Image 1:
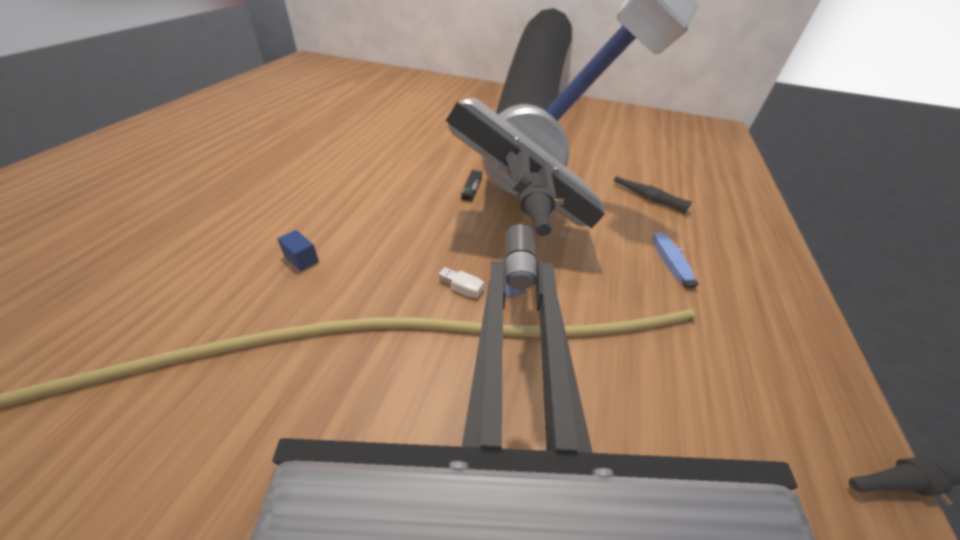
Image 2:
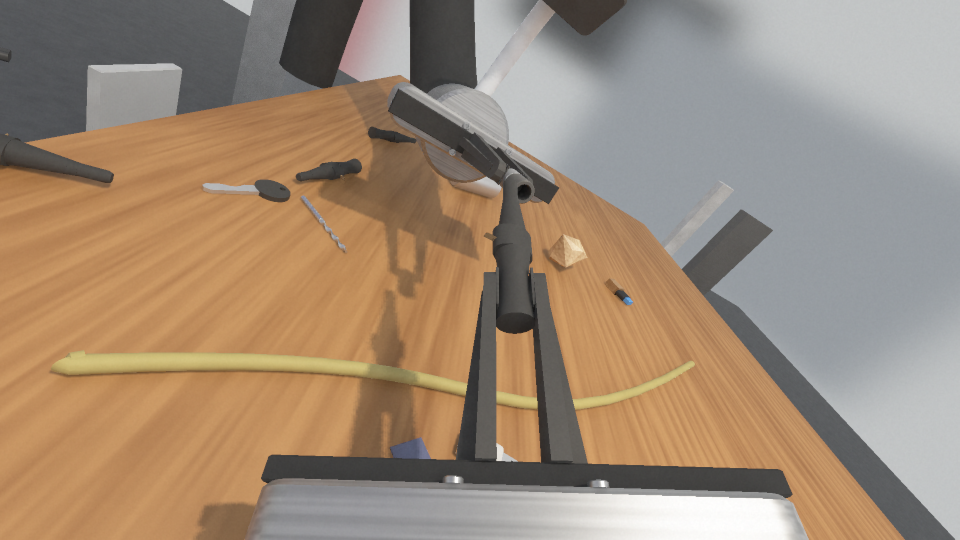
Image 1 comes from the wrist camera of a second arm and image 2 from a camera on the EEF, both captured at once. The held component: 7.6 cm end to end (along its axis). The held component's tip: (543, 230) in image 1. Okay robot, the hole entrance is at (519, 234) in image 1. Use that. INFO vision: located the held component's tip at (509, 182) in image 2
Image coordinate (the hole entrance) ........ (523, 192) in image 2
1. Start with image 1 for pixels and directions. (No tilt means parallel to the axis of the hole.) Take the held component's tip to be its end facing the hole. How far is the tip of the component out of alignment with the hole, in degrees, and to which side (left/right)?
2.2 degrees, right
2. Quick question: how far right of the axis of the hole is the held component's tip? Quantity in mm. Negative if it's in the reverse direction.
9.6
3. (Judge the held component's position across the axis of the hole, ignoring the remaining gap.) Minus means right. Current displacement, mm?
-9.6 mm
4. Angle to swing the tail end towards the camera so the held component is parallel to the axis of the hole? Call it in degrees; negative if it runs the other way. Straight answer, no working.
25.6
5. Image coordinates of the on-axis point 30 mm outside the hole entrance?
(518, 185)
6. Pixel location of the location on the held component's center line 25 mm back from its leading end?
(539, 211)
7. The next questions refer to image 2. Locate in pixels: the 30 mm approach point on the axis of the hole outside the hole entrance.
(547, 214)
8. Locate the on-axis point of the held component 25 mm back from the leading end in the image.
(511, 219)
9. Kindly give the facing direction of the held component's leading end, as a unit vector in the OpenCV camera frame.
[0.03, -0.77, 0.64]
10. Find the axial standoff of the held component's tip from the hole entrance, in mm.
1.7
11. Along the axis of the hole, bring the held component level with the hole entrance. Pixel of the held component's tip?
(508, 181)
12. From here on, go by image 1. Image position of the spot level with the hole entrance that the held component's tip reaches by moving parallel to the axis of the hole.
(544, 233)
